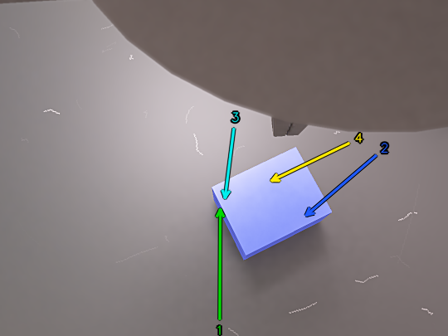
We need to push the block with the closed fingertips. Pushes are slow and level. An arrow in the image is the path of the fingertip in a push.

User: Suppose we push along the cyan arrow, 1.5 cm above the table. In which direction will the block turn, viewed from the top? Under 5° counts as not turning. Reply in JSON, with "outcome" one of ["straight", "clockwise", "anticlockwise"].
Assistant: {"outcome": "anticlockwise"}
